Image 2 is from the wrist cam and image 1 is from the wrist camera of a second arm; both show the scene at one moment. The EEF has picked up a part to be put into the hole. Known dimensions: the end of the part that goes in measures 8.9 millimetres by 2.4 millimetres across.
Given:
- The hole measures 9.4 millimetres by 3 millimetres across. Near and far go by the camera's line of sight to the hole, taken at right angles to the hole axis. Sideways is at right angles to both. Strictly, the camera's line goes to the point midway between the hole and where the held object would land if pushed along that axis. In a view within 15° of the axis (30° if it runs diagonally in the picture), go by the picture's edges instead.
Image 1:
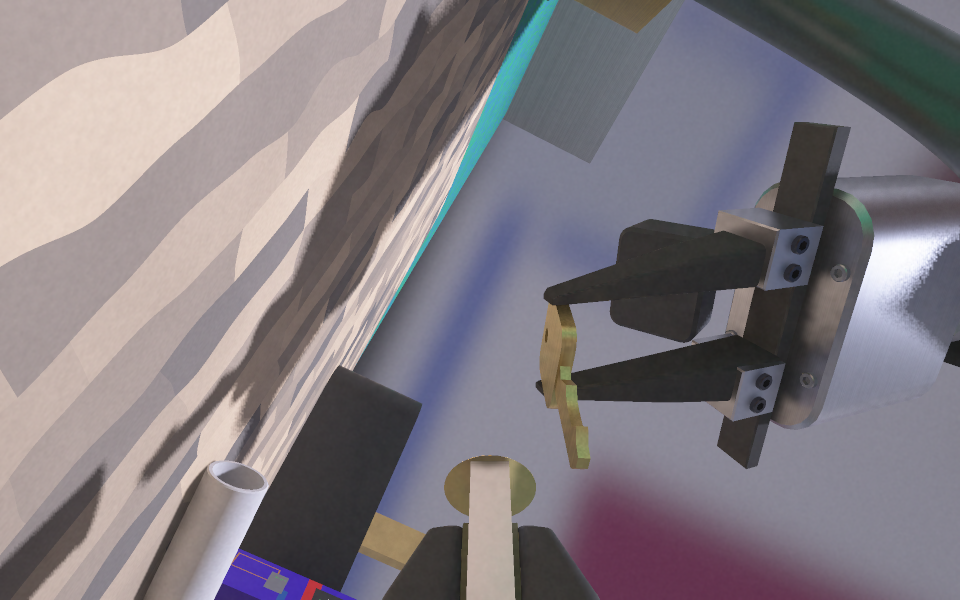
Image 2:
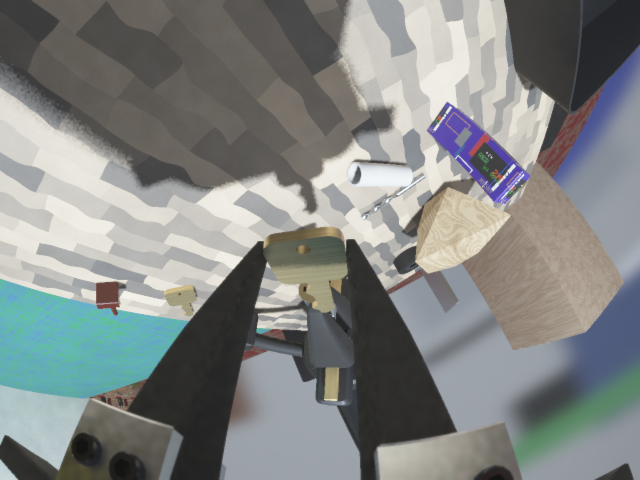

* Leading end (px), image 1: [583, 463]
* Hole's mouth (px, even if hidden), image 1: [490, 489]
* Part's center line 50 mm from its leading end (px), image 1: [551, 329]
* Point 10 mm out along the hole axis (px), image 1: [489, 444]
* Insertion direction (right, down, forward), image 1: [-0.01, 0.50, -0.87]
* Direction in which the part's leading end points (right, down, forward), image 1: [0.01, 0.47, -0.88]
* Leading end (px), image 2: [324, 309]
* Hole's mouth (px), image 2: [312, 288]
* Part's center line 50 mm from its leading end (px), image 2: [300, 237]
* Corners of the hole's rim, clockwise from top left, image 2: [303, 286], [321, 286], [320, 291], [303, 291]
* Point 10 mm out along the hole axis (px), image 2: [307, 279]
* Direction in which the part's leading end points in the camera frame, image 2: [0.14, 0.60, 0.79]
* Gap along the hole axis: 15 mm
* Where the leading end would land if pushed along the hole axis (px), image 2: [330, 321]
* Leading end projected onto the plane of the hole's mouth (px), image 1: [596, 530]

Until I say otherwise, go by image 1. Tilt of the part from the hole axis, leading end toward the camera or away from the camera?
Toward

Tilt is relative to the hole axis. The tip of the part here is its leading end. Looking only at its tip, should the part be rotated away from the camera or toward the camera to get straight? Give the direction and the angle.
Away from the camera, 2°

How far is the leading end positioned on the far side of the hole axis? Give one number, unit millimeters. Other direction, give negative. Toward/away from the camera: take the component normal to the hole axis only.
+12

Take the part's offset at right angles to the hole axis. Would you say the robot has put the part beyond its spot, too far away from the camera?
Yes

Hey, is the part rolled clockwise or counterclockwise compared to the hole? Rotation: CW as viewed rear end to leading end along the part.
Counterclockwise

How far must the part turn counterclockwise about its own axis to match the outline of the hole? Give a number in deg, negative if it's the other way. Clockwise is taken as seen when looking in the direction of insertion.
-6

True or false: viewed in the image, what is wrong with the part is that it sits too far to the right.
True

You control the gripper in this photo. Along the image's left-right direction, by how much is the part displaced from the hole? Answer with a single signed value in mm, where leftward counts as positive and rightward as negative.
-17 mm

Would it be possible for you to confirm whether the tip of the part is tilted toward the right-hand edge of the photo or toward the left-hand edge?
It is tilted toward the right-hand edge.
